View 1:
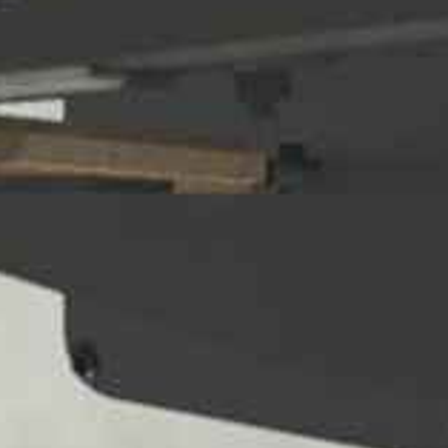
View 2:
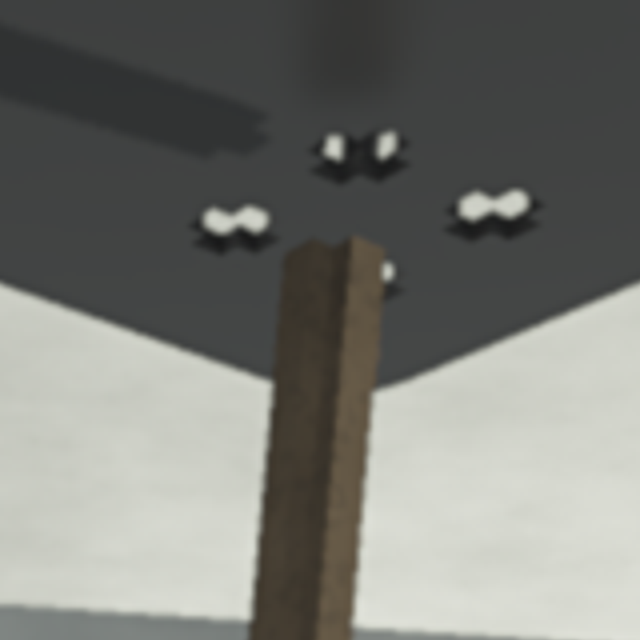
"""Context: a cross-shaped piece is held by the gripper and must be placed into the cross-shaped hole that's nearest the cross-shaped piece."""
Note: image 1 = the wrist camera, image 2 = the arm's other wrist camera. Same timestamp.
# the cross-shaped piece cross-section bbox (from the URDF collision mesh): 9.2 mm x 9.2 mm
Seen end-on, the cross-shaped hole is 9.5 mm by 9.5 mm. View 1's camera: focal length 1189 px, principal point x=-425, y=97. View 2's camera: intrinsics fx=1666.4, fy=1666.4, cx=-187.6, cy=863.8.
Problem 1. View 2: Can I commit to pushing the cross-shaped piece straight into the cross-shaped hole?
No. Shift the cross-shaped piece 1.5 mm right and 1.8 mm toward the camera. Then guide it straight in.
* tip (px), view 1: x=236, y=169
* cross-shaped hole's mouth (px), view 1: x=291, y=171
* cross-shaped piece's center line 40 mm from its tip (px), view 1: x=46, y=153
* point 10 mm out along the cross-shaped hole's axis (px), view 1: x=249, y=168
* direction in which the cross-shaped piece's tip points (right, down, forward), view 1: [0.90, 0.08, 0.43]
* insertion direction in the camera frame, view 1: [0.90, 0.07, 0.44]
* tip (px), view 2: x=334, y=261
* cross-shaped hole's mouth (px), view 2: x=359, y=157
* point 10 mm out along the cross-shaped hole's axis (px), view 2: x=351, y=255
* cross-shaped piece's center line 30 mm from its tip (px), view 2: x=307, y=558
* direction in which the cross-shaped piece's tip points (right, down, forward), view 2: [0.12, -0.98, 0.13]
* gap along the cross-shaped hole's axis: 9.6 mm
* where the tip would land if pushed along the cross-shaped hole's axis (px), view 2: x=341, y=168
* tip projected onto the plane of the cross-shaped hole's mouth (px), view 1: x=276, y=172
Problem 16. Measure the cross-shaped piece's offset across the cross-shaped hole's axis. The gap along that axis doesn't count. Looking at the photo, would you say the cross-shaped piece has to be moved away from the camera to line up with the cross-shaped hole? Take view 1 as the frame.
No
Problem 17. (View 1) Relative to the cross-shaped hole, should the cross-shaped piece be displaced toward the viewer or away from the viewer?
Toward the viewer
